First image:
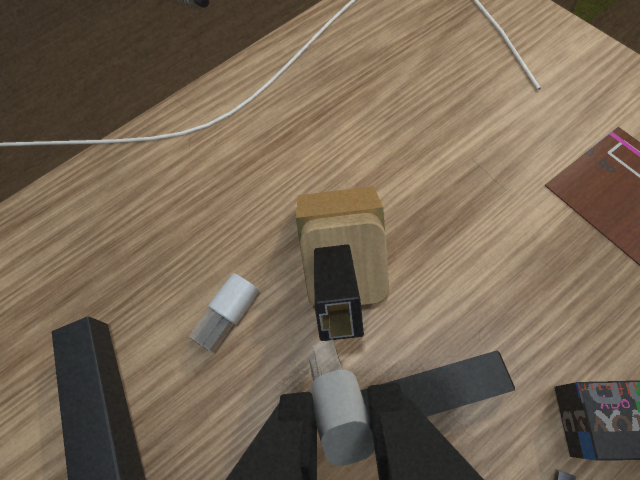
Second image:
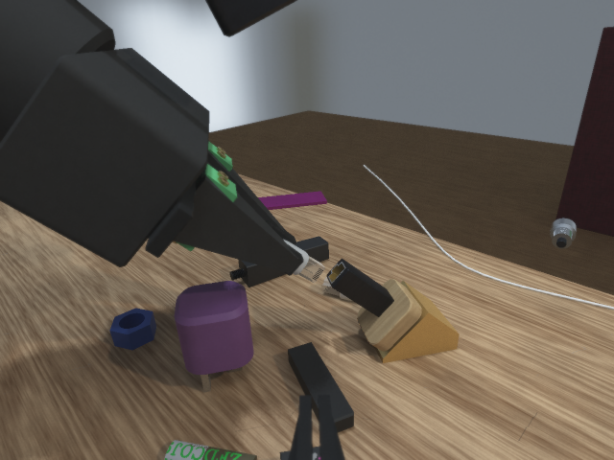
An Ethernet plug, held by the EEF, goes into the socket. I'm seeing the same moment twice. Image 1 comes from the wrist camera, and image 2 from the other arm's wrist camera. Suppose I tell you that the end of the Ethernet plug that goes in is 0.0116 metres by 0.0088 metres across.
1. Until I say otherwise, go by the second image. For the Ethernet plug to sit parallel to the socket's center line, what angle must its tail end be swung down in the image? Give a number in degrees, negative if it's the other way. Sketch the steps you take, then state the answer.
Tip at (318,273)
10 mm back along its center line: (306,266)
If it were straight, that would be at (305,265)
The difference has a component of 0.7 px down in the image
At about 1.68 px/mm, that's 0.7 / 1.68 = 0.4 mm
Its tail end leans asin(0.4 / 10) = 2° that way, so its tip points up in the image
=> -2

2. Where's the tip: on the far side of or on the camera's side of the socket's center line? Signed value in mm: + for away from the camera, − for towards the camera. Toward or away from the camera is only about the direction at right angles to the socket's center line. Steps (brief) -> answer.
The second image: tip at (318,273), socket at (336,272)
The first image: tip at (327,356), socket at (339,320)
Let g be the gap along the axis, d the offset away from the second image's camera, and s the offset downward in the second image
s ≈ 6.6 mm
In the second image it looks 9.2 mm out along the axis: 0.85 g + 0.53 d - 0.01 s = 9.2
In the first image it looks -5.0 mm across the axis (right is positive): -0.95 d + 0.31 s = -5.0
Solving: g = 6.3 mm, d = 7.4 mm
=> +7.4

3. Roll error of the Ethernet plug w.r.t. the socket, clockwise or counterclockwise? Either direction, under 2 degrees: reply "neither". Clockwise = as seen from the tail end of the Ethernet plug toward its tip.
counterclockwise

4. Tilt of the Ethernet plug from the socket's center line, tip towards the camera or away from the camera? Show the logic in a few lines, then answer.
If it were straight, the Ethernet plug would be seen about 60° from end-on
It's seen about 54° from end-on
Its tail end leans 60 - 54 = 6° towards the camera, so its tip points away from the camera
=> away
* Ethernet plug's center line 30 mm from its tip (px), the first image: (345,432)
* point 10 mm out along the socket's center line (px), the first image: (341,339)
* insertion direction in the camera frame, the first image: [-0.02, -0.40, 0.92]
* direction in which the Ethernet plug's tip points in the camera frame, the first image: [-0.14, -0.39, 0.91]
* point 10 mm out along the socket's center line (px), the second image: (324,264)
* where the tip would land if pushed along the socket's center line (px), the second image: (325,278)
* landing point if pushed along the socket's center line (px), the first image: (326,343)
